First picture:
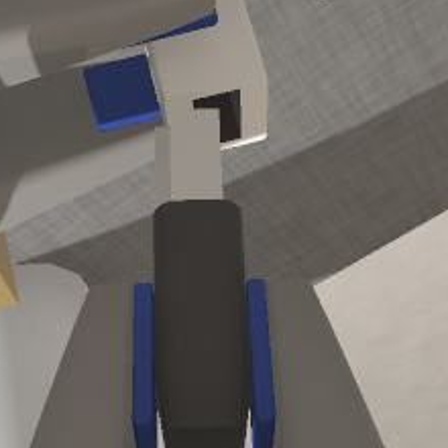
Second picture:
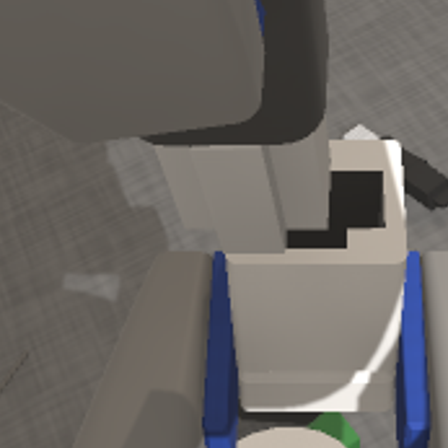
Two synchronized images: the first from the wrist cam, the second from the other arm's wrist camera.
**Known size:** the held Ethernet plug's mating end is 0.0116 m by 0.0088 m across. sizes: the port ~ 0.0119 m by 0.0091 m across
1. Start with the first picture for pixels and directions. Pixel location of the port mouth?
(218, 119)

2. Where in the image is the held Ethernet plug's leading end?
(194, 136)

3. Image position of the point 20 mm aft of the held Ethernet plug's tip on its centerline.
(198, 260)

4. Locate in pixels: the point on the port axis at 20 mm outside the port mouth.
(251, 238)

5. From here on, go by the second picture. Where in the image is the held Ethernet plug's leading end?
(259, 195)

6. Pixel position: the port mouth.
(316, 199)

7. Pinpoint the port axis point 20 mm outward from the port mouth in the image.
(315, 10)

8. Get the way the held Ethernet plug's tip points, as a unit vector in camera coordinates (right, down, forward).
[0.08, 0.39, 0.92]

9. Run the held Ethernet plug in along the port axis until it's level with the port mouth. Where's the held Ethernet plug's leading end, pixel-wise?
(261, 236)

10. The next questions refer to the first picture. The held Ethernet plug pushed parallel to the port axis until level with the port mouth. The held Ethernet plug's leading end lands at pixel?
(186, 107)

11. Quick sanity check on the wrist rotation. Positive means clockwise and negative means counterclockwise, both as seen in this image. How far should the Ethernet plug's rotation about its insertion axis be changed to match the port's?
-3°

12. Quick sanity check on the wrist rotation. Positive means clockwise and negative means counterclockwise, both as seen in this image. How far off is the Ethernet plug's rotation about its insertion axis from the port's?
3°

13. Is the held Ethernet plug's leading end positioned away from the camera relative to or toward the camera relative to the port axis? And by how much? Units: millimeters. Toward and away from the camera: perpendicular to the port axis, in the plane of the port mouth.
5.1 mm toward

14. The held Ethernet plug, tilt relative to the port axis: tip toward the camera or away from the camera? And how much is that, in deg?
6 degrees away

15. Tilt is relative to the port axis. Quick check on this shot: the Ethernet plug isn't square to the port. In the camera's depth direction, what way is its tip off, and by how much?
Away from the camera, 6°

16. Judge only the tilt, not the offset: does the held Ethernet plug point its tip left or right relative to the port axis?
Right

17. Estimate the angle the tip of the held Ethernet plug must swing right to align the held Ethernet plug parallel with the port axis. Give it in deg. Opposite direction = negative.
-11

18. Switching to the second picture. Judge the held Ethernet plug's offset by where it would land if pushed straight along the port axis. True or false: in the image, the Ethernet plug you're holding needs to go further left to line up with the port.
False

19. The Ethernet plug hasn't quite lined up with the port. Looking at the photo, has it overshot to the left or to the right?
It has overshot to the left.

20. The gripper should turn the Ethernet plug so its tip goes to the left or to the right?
So the tip goes to the left.
